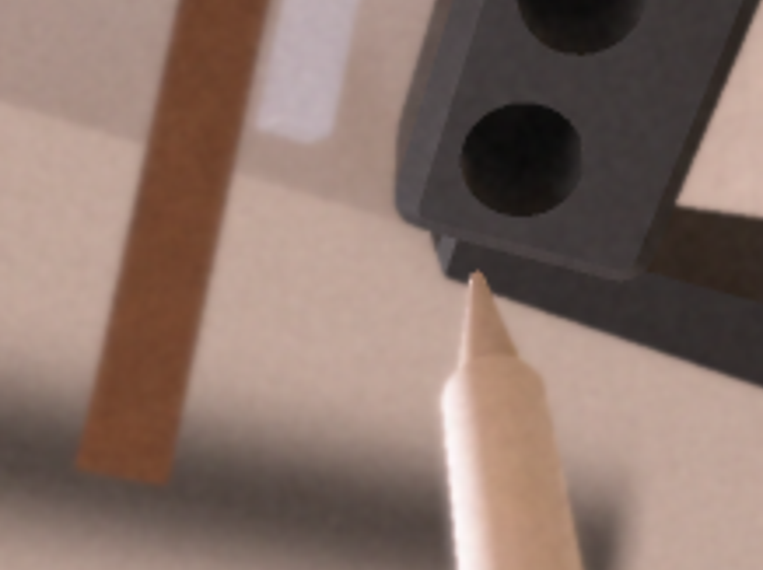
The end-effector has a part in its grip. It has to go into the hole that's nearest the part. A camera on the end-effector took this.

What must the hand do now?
Tilt the part's rear end 2° left, pivoting on its tip. Shift the part 5 mm right. Then guide it straight in.

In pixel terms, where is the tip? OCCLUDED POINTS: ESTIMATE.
(476, 277)

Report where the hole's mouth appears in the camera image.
(522, 161)

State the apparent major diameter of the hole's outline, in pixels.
124 px

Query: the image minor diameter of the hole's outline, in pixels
113 px

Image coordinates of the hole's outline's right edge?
(584, 154)

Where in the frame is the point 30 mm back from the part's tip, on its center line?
(512, 515)

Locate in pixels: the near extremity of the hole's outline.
(517, 102)

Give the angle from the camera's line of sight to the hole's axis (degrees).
24°

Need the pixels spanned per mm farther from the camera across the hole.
10.2

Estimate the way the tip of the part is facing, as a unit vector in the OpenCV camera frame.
[-0.09, -0.55, 0.83]

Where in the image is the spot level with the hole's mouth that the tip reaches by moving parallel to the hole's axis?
(471, 184)

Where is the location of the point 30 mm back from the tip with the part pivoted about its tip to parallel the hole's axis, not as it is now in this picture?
(490, 505)

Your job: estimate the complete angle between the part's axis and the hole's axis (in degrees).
3°
